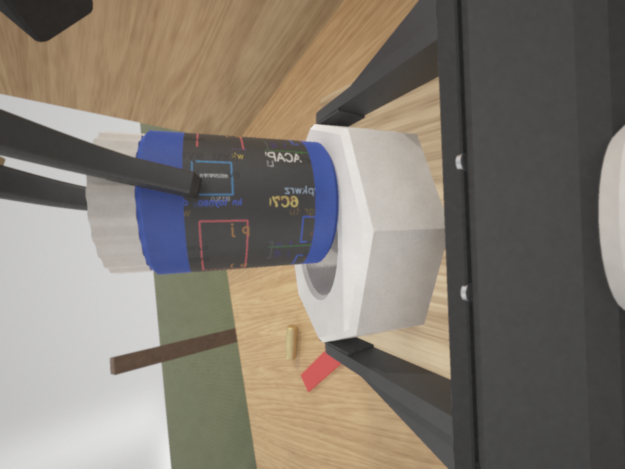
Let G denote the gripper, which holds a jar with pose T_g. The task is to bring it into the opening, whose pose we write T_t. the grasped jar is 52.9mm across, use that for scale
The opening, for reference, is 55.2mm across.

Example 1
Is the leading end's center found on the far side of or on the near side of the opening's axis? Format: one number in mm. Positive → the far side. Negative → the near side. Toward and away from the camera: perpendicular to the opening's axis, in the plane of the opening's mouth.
-7
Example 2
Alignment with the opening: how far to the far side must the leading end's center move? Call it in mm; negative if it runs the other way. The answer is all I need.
7
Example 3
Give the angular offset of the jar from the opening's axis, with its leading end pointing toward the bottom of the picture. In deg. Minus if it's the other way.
0
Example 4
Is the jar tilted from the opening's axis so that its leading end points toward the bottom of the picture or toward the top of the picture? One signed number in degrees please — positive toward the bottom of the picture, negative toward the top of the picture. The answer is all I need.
0
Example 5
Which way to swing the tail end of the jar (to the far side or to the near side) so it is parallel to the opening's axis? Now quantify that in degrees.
far side, 1 deg
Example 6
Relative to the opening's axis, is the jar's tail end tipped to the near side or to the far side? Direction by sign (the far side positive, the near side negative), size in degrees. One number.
-1
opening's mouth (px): (314, 237)
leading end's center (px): (316, 203)
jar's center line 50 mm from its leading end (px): (197, 204)
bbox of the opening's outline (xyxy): [299, 178, 336, 295]
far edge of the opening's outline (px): (299, 234)
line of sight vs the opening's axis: 72 deg
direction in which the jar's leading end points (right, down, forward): [0.95, -0.04, 0.32]
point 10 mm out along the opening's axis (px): (293, 238)
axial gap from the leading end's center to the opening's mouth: 1 mm
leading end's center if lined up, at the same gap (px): (312, 237)
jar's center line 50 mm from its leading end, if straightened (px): (197, 204)
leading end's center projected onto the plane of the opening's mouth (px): (318, 203)
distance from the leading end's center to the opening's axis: 17 mm
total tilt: 1 deg
